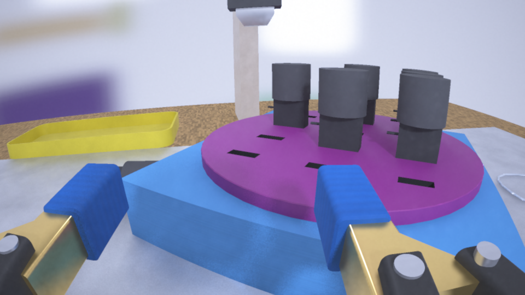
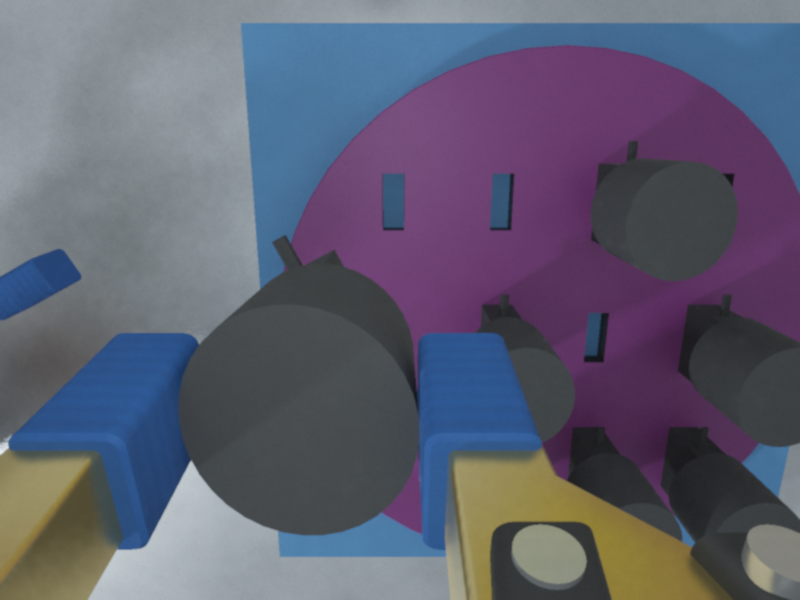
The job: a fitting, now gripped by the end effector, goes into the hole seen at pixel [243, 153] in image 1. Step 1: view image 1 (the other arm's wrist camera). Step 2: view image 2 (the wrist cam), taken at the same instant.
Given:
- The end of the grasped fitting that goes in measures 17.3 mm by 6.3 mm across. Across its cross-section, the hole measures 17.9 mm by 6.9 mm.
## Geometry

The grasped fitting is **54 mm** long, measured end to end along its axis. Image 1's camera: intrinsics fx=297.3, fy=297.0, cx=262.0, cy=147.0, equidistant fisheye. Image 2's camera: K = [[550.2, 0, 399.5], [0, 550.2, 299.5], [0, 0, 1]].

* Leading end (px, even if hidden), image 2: [346, 306]
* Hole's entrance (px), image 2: [393, 202]
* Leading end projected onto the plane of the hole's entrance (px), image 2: [365, 246]
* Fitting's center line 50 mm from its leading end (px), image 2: [305, 410]
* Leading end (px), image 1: [255, 25]
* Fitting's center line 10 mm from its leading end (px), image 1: [254, 4]
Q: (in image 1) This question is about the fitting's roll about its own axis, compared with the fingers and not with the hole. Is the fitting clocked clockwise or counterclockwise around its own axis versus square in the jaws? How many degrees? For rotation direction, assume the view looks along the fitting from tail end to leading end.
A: Counterclockwise, 27°
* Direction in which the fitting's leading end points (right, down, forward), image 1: [0.05, 0.95, 0.30]
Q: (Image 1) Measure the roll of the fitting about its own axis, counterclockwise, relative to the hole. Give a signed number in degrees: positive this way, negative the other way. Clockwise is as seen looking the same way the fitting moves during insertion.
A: 27
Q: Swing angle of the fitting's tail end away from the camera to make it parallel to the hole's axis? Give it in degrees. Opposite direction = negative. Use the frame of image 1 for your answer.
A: -1
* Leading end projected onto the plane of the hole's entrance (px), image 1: [258, 163]
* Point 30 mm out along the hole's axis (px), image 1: [241, 99]
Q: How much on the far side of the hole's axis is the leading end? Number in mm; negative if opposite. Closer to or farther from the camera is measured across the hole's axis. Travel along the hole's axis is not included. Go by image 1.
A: -14.9
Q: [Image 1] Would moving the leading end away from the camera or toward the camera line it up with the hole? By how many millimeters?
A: Away, 14.9 mm
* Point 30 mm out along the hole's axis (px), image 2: [392, 214]
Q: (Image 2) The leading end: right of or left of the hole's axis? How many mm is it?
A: Left, 9.0 mm
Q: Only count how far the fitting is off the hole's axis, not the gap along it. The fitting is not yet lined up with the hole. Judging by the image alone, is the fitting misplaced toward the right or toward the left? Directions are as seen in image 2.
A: Toward the left
